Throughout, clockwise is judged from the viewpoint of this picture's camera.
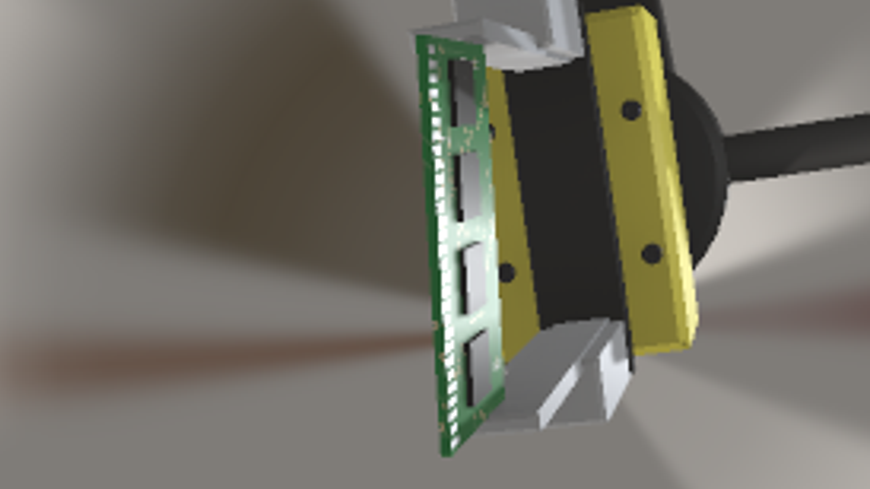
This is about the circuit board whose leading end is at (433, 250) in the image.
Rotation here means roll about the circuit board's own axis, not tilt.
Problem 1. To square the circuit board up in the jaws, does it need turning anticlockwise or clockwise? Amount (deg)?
5° anticlockwise
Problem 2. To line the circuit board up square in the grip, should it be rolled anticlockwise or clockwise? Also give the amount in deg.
5° anticlockwise
